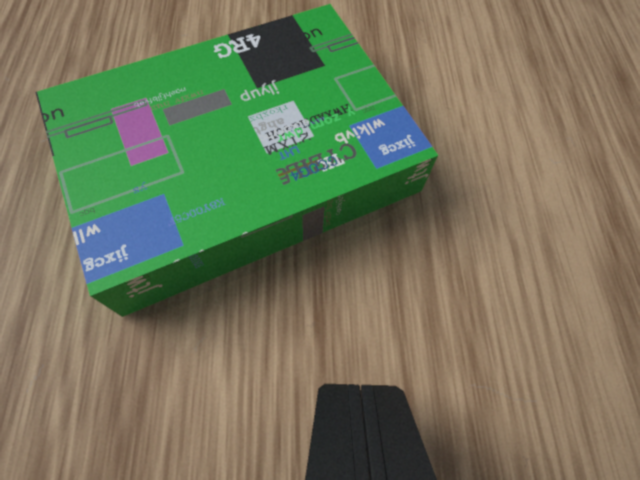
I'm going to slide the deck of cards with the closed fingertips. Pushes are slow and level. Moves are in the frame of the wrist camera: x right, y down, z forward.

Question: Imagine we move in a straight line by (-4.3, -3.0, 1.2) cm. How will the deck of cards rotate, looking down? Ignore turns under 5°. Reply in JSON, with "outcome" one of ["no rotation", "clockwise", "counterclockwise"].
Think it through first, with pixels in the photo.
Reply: The push goes from (359, 391) to (165, 241).
In the photo, it goes mostly left.
The center of mass is at (237, 143). Projected to the push's height, it's at (236, 138).
The push's line passes below the center of mass.
Pushing left, below the center of mass, turns it clockwise.
Answer: {"outcome": "clockwise"}

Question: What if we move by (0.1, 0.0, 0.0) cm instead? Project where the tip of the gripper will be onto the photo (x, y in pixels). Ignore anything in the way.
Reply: (364, 391)

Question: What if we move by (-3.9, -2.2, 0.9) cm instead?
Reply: (176, 274)

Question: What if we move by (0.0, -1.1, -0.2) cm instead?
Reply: (360, 339)
